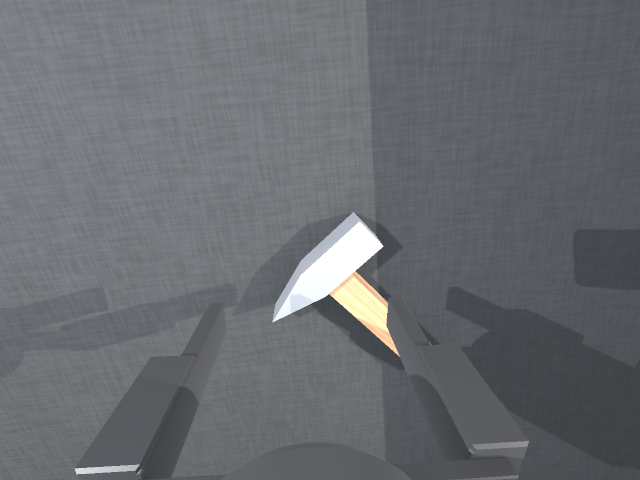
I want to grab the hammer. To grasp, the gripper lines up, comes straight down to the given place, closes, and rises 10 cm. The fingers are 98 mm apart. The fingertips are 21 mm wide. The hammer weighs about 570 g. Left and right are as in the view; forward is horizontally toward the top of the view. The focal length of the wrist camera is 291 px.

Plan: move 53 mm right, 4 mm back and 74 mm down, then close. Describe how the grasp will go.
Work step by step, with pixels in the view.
Open fingertips: [310, 267] and [423, 264]
Their height above the table: 7 mm
Way in: a finger hits the hammer at [308, 267].
Answer: A finger hits the hammer on the way in.

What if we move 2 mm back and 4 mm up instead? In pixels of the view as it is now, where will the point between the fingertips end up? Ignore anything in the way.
[307, 320]

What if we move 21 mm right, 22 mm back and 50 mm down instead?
[333, 300]
